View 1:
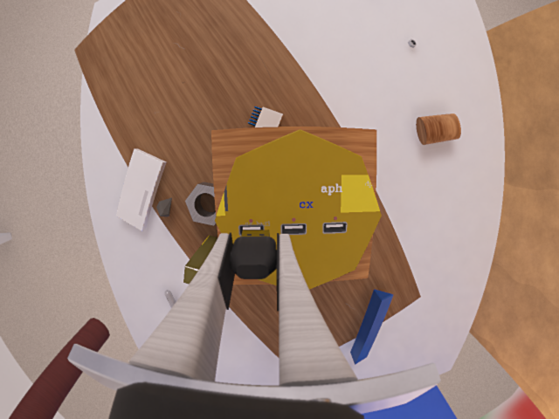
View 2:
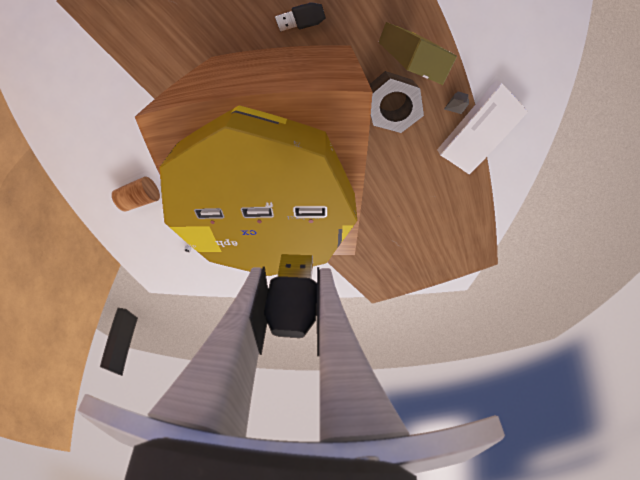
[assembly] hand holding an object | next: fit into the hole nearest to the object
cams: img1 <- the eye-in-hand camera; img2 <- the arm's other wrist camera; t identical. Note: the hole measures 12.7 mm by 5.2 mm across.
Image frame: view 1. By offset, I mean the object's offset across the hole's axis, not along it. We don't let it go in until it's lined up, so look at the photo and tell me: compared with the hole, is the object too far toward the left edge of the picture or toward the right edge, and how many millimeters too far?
Toward the right edge, 3 mm

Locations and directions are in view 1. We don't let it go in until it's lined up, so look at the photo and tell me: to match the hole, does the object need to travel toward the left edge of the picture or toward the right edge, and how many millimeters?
Toward the left edge, 3 mm

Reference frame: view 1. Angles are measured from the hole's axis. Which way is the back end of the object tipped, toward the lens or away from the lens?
Away from the lens

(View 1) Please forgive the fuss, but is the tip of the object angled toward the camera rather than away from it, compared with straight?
Yes

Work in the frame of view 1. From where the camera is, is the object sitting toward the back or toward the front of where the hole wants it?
front

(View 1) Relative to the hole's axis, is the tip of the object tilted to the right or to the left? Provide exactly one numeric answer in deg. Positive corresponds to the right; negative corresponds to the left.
-3

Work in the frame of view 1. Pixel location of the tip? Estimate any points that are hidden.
(256, 234)

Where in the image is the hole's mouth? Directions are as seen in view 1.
(251, 230)

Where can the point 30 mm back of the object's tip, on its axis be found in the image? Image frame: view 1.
(252, 270)

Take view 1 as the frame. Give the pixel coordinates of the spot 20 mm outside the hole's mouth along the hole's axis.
(247, 243)

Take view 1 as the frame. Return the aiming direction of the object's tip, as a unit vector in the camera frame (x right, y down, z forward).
[-0.05, -0.30, 0.95]

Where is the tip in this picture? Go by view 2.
(297, 258)

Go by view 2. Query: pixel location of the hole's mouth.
(310, 211)

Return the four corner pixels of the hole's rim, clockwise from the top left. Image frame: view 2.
(294, 207), (325, 207), (325, 216), (295, 216)

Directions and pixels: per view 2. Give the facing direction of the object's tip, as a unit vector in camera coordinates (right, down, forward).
[0.05, -0.72, 0.69]

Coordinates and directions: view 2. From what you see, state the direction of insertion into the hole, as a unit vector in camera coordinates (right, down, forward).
[0.02, -0.78, 0.63]

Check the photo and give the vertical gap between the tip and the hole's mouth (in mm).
20 mm

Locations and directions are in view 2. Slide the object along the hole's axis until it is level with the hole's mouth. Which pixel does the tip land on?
(300, 219)

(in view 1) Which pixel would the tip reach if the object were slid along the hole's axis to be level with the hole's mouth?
(259, 222)

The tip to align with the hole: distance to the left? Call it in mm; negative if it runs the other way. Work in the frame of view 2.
-4

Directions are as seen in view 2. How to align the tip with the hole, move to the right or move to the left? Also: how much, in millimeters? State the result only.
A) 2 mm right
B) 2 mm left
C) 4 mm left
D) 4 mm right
D
